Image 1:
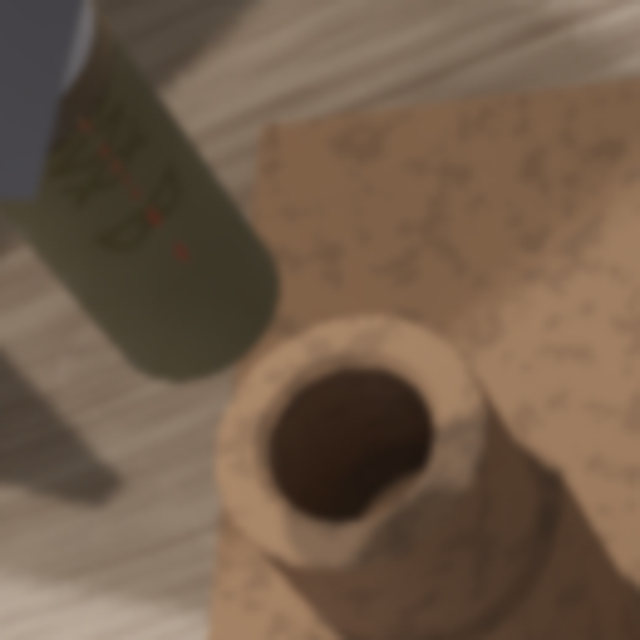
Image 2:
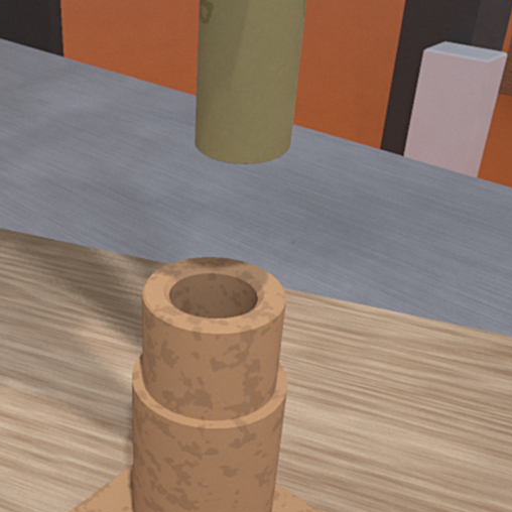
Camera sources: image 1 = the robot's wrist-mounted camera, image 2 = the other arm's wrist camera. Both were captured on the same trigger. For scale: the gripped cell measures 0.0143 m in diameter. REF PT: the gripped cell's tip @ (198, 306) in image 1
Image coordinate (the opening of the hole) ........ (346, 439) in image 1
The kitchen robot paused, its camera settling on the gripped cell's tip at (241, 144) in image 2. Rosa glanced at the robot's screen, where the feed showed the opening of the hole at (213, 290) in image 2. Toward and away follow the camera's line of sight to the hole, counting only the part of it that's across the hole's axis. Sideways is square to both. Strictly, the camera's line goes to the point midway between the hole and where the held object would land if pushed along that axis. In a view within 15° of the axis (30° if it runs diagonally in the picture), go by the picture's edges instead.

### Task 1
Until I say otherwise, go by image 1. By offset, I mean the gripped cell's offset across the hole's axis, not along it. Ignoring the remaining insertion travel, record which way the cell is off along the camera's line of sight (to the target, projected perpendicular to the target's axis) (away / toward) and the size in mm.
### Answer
Away, 2.0 mm

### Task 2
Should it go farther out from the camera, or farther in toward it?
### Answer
Farther in toward the camera, 2.0 mm.

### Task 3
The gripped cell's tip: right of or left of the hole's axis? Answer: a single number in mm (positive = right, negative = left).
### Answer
-3.0

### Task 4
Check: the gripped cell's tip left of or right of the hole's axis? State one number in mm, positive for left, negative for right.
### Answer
3.0

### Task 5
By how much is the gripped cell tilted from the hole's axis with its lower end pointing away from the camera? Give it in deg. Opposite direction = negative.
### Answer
-3

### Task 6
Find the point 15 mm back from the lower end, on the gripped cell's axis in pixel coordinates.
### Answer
(122, 210)

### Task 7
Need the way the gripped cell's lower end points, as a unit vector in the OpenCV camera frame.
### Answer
[0.49, 0.43, 0.76]

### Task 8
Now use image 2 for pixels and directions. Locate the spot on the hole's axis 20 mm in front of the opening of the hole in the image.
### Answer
(219, 185)

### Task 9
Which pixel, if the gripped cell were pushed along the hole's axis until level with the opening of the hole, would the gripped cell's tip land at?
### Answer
(231, 297)

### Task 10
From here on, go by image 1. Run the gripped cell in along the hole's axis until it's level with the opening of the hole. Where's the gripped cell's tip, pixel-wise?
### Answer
(306, 444)

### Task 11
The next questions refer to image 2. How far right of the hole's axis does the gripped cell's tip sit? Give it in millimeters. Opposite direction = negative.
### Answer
3.1
